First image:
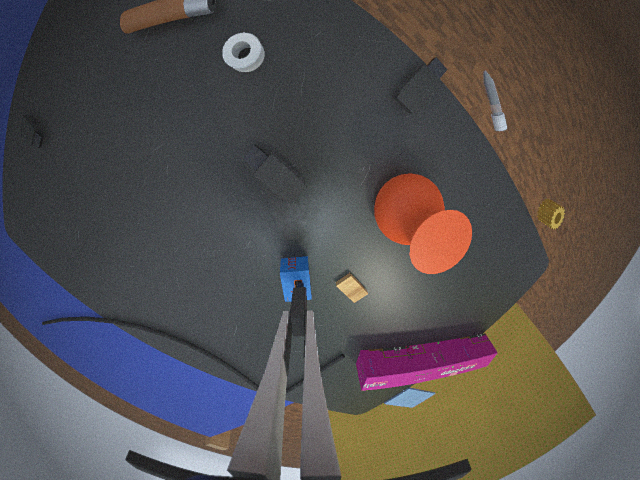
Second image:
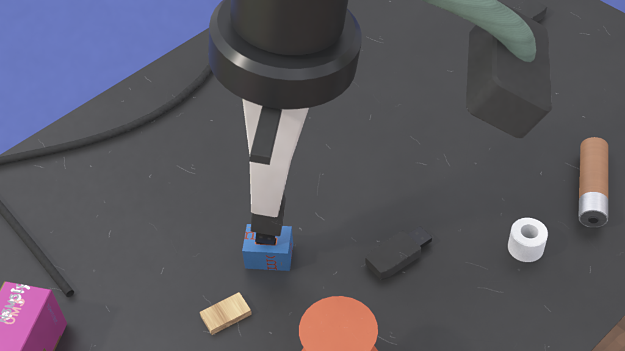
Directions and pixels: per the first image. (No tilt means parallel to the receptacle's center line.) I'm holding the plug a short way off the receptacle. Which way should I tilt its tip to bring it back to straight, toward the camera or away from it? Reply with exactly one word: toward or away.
toward

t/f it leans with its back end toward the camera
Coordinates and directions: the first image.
true

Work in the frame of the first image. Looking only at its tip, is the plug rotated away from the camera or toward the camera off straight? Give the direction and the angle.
Away from the camera, 8°

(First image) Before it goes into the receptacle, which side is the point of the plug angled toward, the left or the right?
It's angled toward the right.

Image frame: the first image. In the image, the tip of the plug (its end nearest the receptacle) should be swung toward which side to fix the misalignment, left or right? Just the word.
left

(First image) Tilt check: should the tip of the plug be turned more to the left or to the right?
left

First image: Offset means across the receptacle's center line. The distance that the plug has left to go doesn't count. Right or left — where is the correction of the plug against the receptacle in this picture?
Left
